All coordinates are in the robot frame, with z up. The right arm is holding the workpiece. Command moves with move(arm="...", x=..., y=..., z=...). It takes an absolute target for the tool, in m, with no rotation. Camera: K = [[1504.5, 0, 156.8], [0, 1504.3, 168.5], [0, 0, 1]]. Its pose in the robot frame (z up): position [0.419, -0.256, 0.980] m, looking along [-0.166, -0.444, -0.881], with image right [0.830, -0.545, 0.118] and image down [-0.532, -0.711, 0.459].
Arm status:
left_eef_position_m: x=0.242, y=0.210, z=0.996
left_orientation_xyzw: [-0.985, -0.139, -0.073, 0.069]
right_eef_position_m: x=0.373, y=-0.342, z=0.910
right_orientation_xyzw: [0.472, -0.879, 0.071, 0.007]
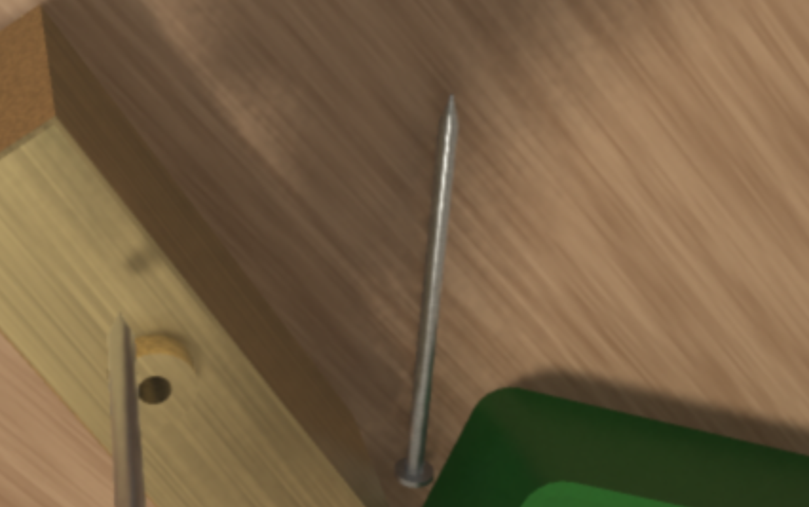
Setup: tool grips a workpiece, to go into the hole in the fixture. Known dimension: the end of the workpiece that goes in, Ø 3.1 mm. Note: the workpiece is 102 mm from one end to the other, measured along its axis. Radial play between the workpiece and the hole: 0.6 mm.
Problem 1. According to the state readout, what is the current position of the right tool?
x=0.373, y=-0.342, z=0.910

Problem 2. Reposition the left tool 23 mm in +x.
move(arm="left", x=0.265, y=0.210, z=0.996)
